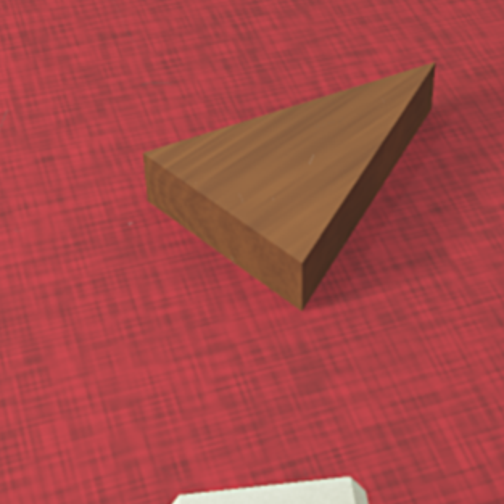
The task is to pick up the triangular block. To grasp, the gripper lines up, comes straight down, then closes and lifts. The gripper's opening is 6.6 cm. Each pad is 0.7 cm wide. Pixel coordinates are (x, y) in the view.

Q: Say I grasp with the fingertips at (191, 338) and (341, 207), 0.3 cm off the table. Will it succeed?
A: No.
